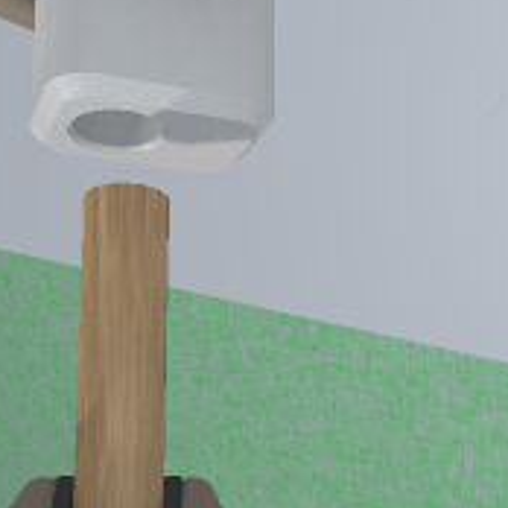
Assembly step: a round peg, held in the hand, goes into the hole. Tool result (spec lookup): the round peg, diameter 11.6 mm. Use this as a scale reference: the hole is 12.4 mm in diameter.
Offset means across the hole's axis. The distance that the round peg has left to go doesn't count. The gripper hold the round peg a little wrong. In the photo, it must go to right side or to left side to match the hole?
Left side

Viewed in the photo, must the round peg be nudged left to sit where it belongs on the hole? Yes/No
Yes
